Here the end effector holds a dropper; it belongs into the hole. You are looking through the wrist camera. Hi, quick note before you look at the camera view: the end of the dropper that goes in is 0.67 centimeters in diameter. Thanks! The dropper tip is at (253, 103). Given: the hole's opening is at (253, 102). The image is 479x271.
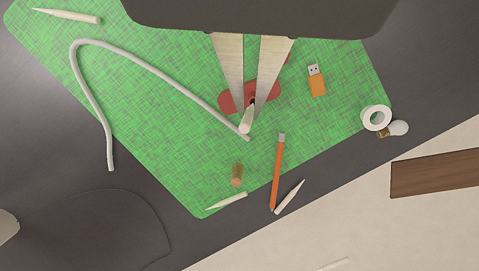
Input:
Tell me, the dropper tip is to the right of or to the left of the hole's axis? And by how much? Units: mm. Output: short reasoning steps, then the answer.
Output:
Tip at (253, 103), hole at (253, 102)
Gap along the axis ≈ 6.8 mm
Pushed straight in, it lands at (252, 102)
Its miss has a component of 0.9 px to the left
Scale that way ≈ 0.96 px/mm
Offset = 0.9 / 0.96 = 0.9 mm
Answer: 0.9 mm left

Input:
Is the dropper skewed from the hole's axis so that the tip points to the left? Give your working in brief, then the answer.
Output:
Tip at (253, 103)
50 mm back along its center line: (247, 118)
If it were straight, that would be at (253, 118)
The difference has a component of 6.1 px to the left
At about 1.25 px/mm, that's 6.1 / 1.25 = 4.9 mm
Its back end leans asin(4.9 / 50) = 6° that way, so its tip points to the right
Answer: No

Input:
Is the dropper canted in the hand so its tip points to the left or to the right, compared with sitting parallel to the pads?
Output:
Right
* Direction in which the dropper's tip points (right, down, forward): [0.13, -0.37, 0.92]
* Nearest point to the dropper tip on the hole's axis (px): (253, 103)
